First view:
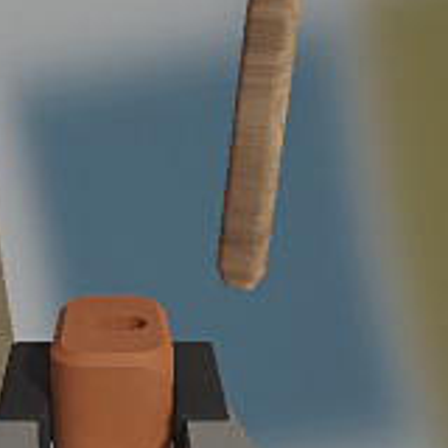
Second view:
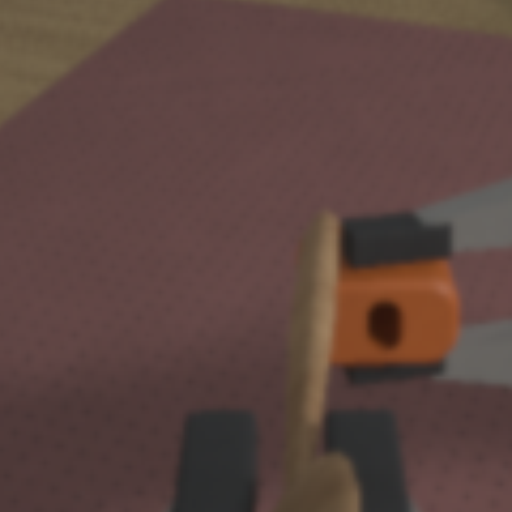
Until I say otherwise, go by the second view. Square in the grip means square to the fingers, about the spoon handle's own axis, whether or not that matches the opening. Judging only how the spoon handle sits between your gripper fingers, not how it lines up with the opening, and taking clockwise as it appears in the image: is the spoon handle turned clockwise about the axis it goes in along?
Yes

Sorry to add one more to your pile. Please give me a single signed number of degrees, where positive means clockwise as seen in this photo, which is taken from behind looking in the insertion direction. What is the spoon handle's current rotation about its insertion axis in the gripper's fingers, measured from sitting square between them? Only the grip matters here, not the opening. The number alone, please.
31

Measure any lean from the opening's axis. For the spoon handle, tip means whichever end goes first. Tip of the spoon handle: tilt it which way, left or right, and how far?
3° to the left

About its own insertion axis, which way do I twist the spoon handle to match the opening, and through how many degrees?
Counterclockwise, through 32 degrees.

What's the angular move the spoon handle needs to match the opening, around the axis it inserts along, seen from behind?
32 degrees counterclockwise

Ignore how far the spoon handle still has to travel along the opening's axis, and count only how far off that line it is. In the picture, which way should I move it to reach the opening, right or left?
right

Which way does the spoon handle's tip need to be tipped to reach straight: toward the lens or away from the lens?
Toward the lens, by 5°.

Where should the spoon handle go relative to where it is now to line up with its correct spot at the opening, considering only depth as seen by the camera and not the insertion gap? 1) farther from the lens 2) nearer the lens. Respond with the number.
1

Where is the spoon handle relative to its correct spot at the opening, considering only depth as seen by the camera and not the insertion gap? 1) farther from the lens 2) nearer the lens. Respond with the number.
2

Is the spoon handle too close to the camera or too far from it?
Too close
